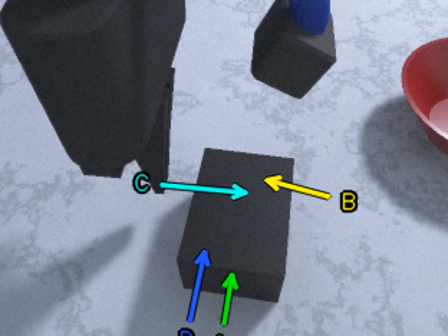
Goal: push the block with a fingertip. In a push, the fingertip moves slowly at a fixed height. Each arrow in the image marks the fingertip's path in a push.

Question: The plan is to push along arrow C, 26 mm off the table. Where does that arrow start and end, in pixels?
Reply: From [162, 184] to [245, 192]

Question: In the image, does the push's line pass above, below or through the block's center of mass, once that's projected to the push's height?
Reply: Above it

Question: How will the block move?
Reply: It slides, and turns clockwise by about 25° (seen from above).
